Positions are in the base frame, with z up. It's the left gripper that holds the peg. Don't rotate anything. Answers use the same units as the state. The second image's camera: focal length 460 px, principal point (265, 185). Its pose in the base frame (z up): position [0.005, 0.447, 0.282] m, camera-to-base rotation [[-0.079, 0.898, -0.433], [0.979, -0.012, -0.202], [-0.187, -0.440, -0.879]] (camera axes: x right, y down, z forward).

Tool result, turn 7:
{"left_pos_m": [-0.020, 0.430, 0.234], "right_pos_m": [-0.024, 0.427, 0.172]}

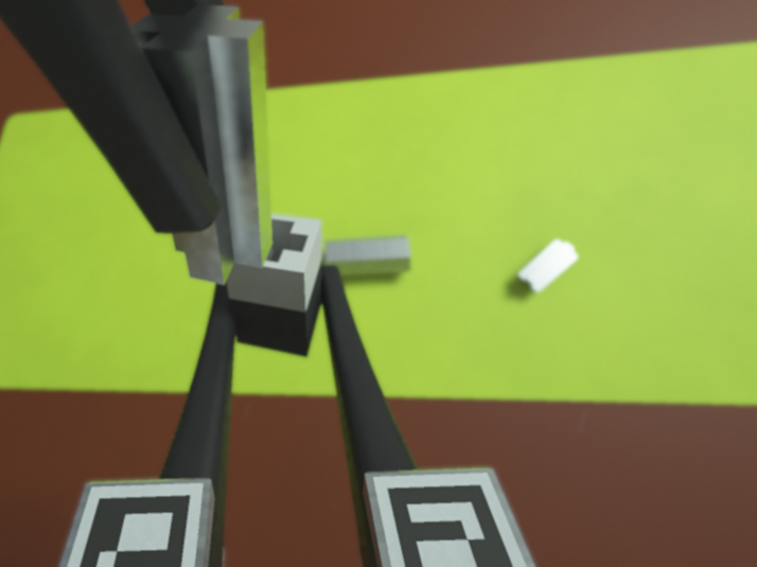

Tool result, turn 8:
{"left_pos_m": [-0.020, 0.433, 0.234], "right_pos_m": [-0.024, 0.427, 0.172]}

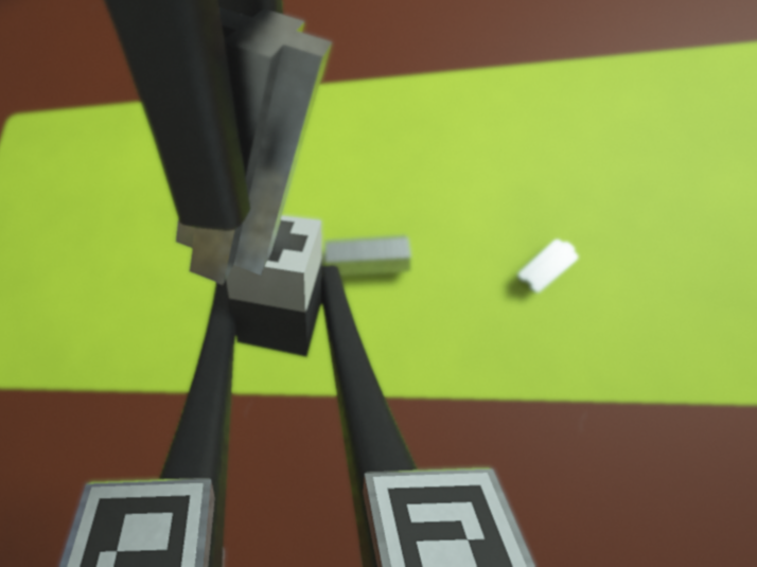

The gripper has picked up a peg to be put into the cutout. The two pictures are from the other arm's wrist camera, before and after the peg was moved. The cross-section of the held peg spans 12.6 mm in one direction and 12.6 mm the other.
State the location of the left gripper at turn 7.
[-0.020, 0.430, 0.234]
